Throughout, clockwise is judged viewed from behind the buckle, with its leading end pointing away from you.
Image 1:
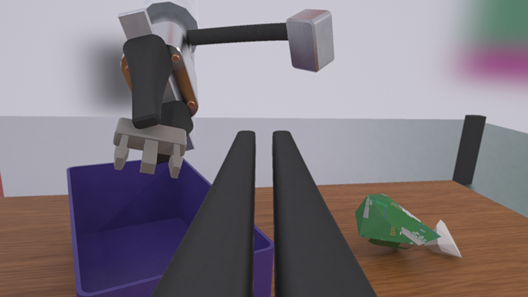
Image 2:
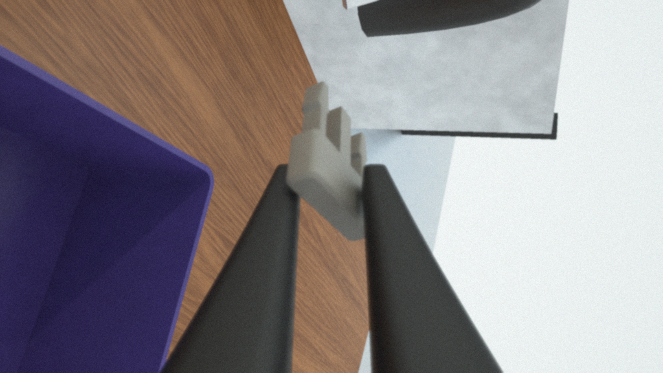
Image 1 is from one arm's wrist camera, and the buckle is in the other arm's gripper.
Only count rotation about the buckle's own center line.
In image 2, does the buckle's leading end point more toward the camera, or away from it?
Away

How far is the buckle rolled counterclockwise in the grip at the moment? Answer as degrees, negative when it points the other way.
30
